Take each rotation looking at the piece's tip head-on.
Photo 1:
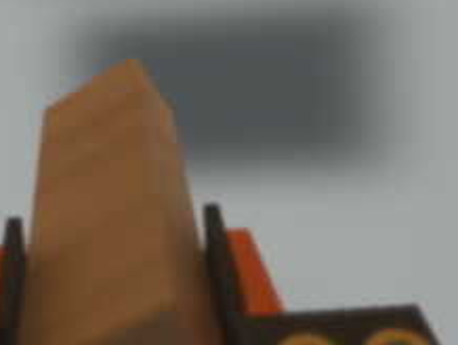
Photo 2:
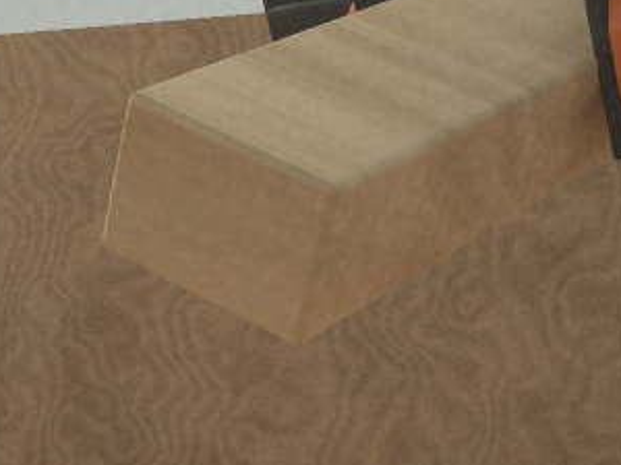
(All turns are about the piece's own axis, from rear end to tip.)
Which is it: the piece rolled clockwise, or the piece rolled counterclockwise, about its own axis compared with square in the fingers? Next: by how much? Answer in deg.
28 deg clockwise
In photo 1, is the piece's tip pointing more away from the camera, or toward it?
Away
